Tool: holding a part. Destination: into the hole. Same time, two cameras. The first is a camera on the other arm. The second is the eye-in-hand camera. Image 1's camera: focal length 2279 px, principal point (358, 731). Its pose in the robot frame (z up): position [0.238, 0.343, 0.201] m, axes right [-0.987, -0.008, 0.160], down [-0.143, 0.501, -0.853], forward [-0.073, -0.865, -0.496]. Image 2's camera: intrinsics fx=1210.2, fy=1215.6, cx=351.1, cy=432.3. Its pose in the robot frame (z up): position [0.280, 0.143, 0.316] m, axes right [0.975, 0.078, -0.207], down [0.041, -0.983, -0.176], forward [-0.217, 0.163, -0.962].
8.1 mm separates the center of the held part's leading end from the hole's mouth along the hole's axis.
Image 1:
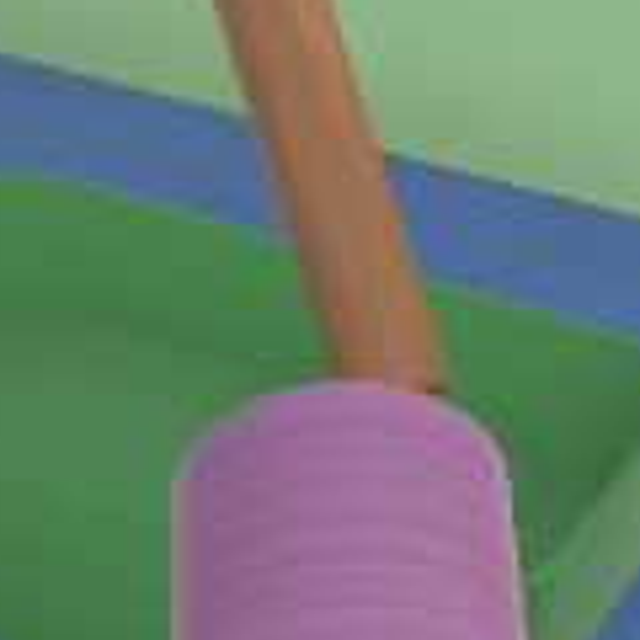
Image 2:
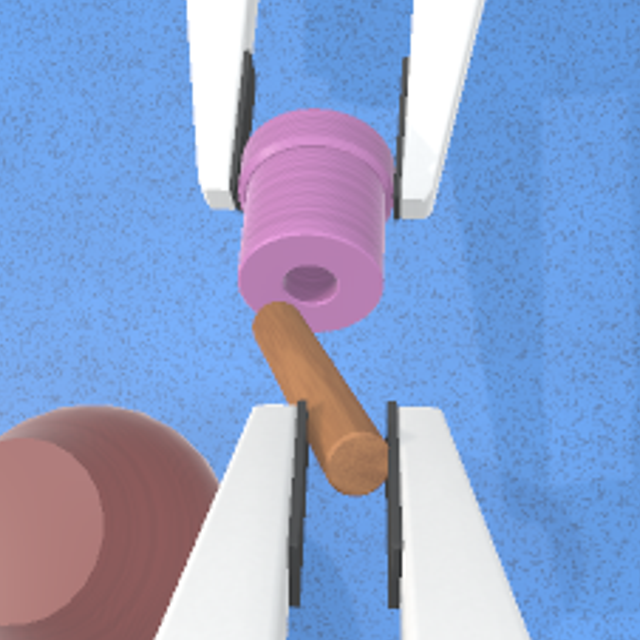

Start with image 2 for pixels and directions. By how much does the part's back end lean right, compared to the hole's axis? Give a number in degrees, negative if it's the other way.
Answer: +12
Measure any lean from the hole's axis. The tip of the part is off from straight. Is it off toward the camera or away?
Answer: away
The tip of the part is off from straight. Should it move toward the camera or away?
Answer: toward
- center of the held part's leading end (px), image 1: (400, 404)
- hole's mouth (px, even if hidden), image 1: (339, 491)
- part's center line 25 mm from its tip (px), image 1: (296, 76)
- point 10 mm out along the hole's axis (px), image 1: (333, 384)
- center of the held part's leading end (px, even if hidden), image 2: (277, 325)
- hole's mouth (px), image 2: (310, 286)
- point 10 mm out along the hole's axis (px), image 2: (307, 333)
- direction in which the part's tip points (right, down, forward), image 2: [-0.23, -0.37, 0.90]
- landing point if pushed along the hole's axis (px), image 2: (280, 286)
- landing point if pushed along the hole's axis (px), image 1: (407, 491)
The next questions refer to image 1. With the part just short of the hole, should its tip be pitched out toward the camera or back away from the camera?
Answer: Out toward the camera
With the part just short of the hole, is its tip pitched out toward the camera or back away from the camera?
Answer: Back away from the camera
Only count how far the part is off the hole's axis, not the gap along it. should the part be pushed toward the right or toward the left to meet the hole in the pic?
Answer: toward the left
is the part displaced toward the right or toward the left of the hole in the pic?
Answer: toward the right
